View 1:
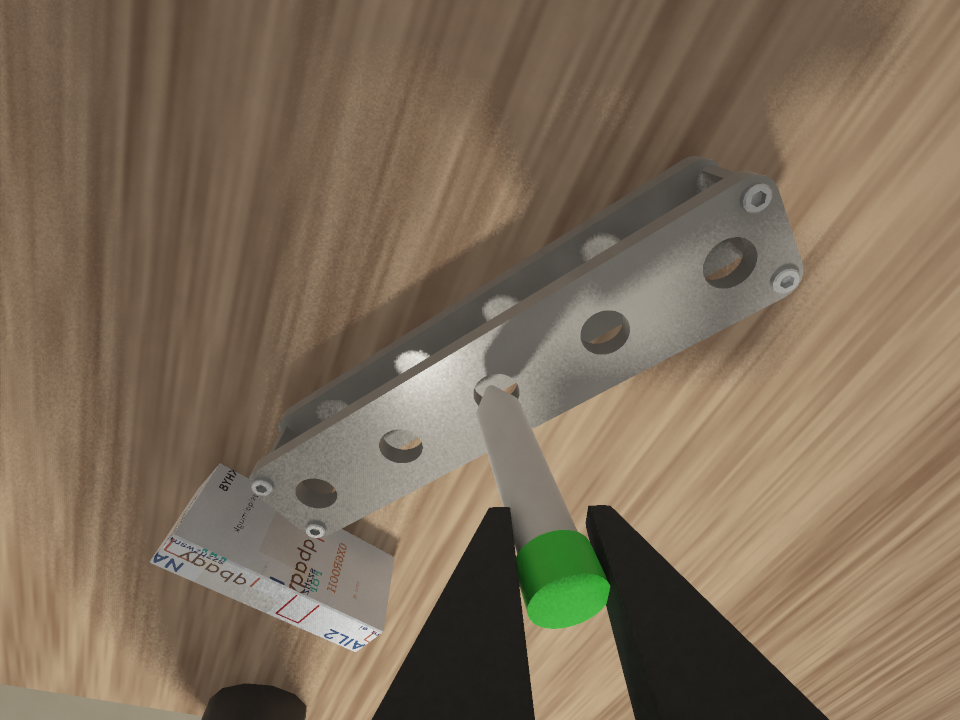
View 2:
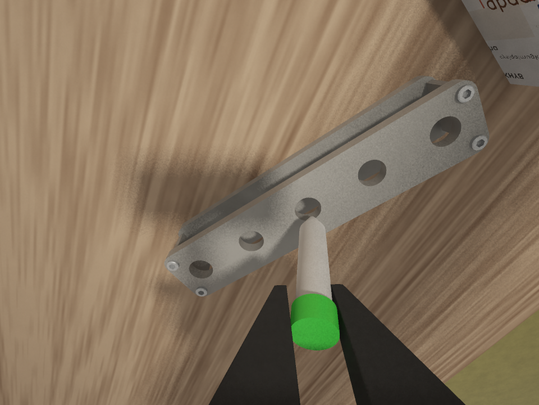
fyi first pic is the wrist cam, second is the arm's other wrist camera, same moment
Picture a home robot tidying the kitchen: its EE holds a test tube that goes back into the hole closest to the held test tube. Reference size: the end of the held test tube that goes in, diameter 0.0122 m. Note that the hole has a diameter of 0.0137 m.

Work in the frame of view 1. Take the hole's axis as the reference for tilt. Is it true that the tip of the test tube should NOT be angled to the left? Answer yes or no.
yes
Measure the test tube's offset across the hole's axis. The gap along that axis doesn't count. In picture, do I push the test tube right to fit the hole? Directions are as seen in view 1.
Yes
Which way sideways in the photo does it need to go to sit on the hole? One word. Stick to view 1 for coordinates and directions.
right
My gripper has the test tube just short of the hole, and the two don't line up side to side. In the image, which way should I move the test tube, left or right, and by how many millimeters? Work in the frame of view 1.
Right, 1.5 mm
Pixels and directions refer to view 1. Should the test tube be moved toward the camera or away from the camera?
away from the camera
